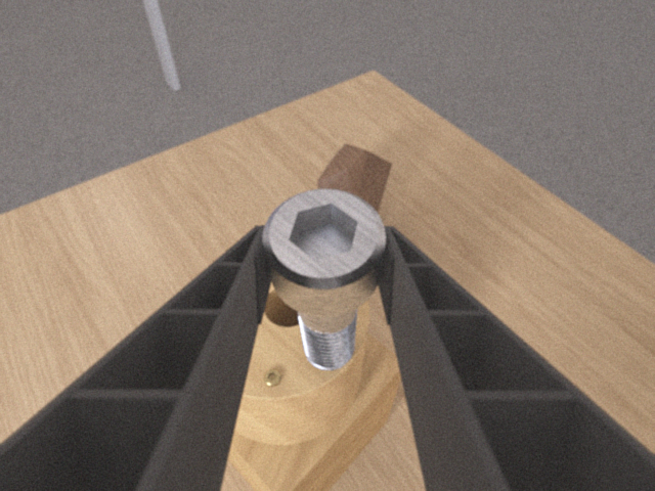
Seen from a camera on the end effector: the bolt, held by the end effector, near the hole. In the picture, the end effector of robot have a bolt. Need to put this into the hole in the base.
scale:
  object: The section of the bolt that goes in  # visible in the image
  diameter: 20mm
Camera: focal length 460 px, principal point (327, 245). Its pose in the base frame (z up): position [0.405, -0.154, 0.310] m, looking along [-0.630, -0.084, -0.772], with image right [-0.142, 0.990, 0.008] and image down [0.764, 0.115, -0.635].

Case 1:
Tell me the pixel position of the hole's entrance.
(288, 305)
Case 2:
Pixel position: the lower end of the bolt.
(329, 346)
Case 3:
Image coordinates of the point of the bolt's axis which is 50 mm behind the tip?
(326, 282)
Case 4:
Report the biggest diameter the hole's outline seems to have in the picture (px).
50 px
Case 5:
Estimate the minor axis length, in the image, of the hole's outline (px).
42 px
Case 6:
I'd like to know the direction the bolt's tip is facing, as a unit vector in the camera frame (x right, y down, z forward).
[0.02, 0.56, 0.83]
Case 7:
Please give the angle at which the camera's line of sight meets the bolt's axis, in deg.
22 deg
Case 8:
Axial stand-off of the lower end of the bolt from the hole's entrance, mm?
3 mm
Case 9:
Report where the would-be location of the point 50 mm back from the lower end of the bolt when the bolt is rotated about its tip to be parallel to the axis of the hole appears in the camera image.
(330, 269)
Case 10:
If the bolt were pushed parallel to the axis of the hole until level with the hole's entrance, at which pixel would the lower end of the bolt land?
(328, 350)
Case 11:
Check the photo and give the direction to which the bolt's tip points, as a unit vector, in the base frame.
[-0.10, 0.01, -1.00]
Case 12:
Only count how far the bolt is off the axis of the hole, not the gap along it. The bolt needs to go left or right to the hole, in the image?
Left
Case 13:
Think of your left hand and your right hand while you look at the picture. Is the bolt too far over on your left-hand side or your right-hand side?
It's too far over on the right-hand side.
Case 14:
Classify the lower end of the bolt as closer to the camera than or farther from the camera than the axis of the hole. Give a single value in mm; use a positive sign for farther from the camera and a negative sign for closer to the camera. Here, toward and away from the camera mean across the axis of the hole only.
-22
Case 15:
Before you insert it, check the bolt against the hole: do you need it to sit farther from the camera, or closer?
Farther
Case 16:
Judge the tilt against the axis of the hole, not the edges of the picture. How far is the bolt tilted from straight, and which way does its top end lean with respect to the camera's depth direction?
5 degrees, top end toward the camera
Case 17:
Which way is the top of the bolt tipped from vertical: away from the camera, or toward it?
toward
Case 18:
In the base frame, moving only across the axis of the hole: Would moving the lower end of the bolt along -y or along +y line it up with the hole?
-y
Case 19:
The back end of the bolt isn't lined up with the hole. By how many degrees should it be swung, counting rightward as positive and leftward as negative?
+2°
